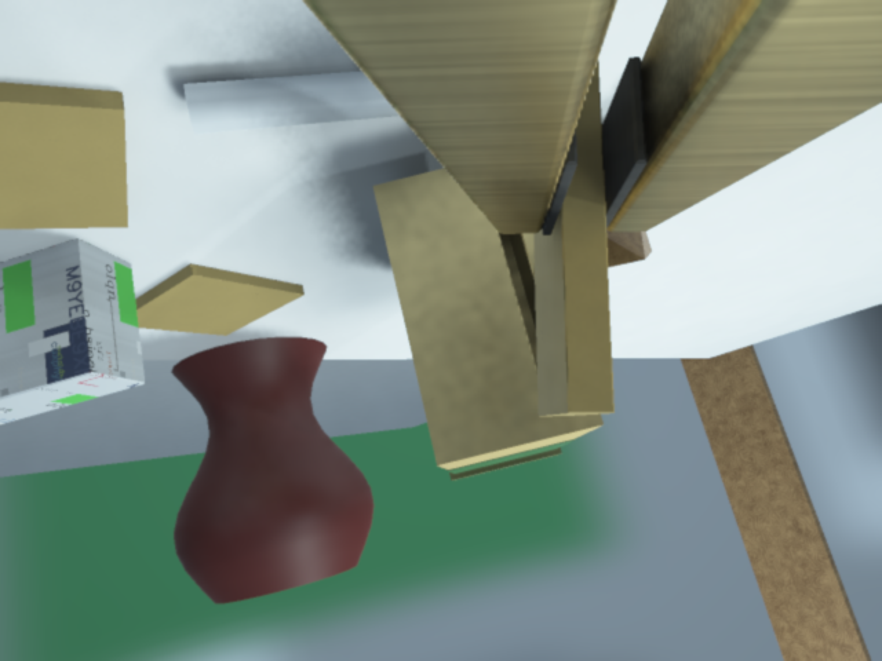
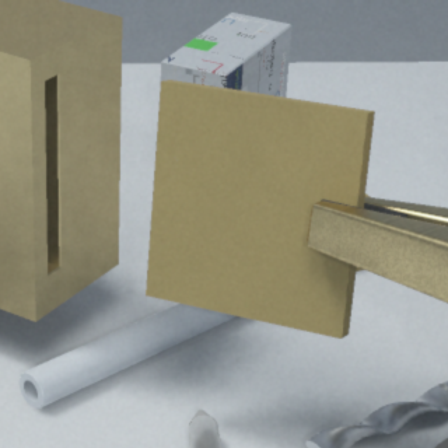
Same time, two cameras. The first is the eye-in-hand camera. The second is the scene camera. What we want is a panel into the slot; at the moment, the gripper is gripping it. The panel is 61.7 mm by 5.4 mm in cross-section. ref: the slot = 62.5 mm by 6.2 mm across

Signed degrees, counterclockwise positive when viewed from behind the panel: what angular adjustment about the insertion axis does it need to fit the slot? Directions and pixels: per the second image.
+14

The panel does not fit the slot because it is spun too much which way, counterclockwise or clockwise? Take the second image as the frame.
clockwise

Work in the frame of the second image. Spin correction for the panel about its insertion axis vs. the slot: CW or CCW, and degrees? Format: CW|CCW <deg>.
CCW 14

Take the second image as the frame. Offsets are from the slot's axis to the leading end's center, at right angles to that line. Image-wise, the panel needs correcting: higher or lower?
Lower

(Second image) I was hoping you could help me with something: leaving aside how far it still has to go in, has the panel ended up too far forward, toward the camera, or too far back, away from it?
forward

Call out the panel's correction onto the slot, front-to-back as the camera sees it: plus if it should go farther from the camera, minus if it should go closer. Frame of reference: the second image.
+3.3 mm

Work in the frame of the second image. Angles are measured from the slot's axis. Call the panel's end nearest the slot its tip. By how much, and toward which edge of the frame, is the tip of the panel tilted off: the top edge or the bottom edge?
6° toward the bottom edge

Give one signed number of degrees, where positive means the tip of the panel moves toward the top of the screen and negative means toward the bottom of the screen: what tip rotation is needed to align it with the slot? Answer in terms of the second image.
6

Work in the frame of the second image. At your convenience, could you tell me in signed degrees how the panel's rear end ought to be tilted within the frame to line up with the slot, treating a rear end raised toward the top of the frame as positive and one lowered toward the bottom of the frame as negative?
-6°
